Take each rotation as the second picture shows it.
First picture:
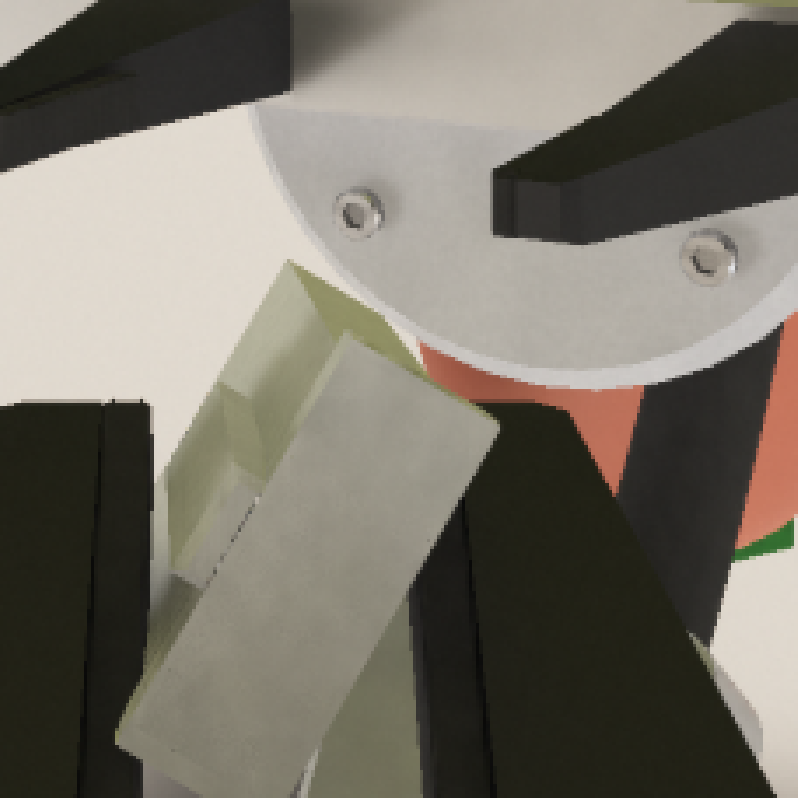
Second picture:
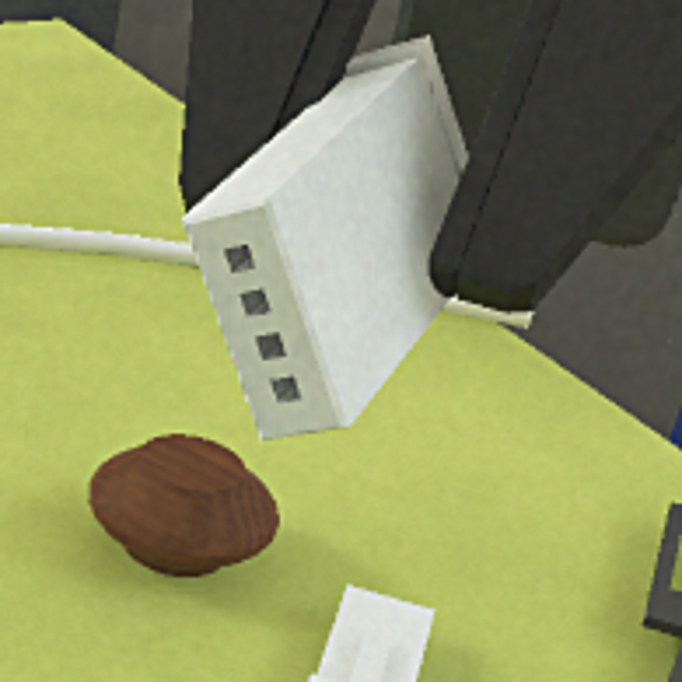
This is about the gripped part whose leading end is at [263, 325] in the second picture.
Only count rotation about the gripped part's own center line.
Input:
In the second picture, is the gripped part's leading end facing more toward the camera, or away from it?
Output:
toward

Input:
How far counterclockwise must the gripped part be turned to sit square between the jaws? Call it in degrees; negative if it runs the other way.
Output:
-30.9
